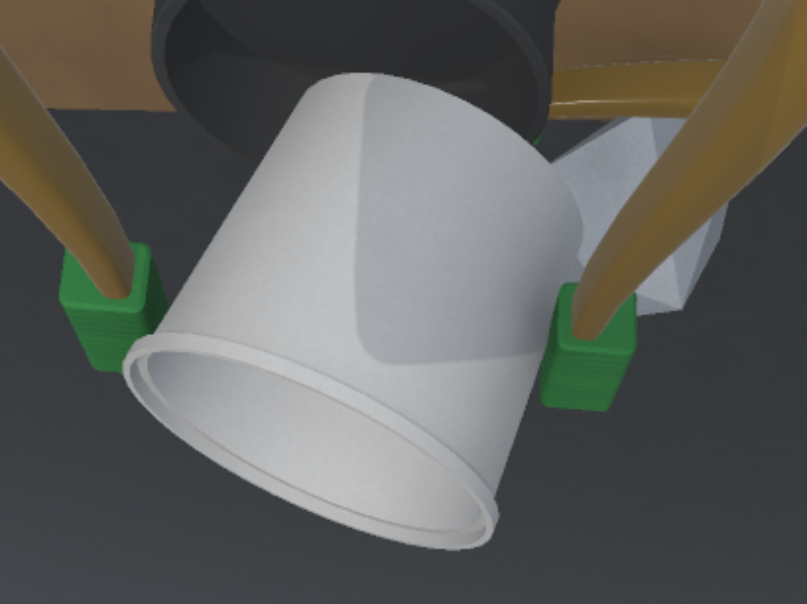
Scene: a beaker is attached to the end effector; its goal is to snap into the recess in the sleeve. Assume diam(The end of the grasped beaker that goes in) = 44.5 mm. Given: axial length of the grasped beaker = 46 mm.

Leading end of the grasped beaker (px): (439, 184)
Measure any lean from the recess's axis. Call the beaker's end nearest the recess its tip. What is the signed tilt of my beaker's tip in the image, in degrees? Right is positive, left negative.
19°
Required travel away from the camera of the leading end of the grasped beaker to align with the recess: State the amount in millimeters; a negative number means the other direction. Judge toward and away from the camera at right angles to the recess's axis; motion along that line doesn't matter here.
-8.1
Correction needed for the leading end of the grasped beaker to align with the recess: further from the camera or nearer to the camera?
Nearer
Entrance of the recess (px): (354, 90)
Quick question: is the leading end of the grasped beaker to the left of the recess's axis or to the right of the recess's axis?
Right
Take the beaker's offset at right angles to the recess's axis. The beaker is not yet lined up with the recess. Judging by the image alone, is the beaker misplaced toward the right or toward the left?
Toward the right
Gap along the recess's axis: 8.1 mm
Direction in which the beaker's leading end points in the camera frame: [0.36, -0.89, 0.27]
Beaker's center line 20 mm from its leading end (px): (384, 300)
